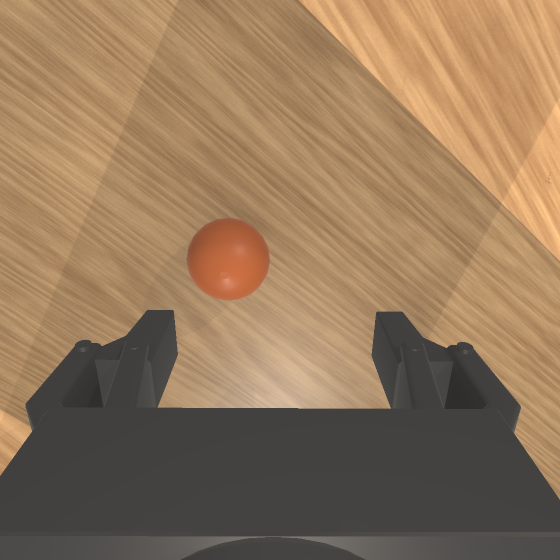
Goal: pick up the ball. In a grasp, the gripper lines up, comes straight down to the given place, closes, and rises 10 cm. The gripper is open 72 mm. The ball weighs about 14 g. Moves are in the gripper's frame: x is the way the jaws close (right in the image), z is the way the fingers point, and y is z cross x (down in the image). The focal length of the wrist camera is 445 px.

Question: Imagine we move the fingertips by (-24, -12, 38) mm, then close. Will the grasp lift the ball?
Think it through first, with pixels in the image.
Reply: Open fingertips: (135, 264) and (302, 265)
Their height above the table: 19 mm
Way in: clear.
The fingers overlap it by 16 mm from their tips.
Width at the pads: 34 mm
Once gripped, the pads press on it about 10° from head-on.
Weight: about 14 g
Center of mass: (228, 259), 2 mm horizontally from the middle of where it's gripped
The pads can hold that.
Answer: Yes

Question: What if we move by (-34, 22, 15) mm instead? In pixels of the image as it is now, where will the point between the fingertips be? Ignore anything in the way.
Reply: (192, 360)

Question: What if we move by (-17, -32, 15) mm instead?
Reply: (229, 236)

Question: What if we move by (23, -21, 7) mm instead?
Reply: (339, 275)

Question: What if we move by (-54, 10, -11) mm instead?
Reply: (119, 373)
